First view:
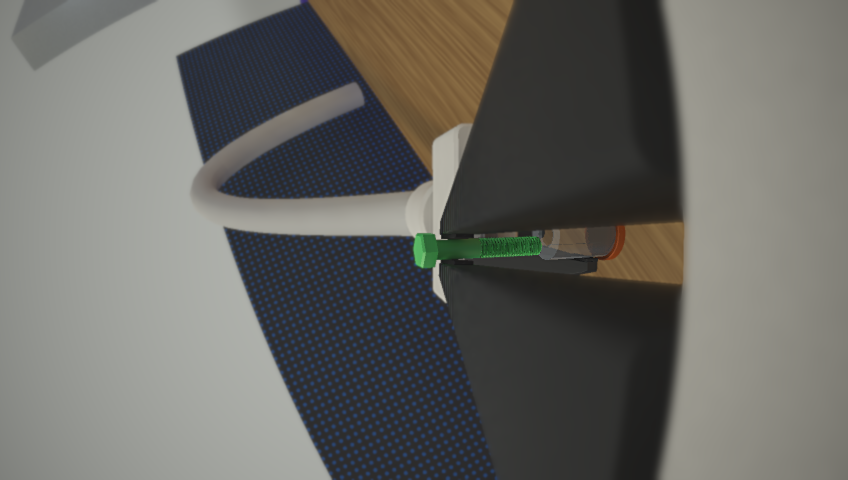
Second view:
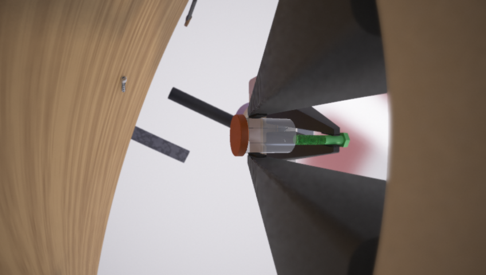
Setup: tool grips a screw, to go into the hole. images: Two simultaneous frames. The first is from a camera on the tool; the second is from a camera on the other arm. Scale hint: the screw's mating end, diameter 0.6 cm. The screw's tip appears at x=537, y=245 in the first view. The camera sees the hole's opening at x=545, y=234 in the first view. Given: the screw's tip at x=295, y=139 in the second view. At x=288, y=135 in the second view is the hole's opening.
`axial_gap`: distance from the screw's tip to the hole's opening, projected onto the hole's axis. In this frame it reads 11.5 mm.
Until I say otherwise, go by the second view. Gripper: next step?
Shift the screw 0.002 m toward the top of the picture and 0.013 m to the near side. Then push it straight in.
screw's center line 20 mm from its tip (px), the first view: x=479, y=248
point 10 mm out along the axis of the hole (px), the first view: x=521, y=235
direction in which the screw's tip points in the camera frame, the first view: [0.95, -0.03, 0.30]
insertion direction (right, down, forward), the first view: [0.95, -0.03, 0.30]
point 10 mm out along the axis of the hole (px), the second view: x=304, y=135
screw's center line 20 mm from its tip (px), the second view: x=322, y=139
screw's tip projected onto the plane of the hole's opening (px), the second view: x=277, y=139
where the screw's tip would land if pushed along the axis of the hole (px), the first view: x=566, y=244
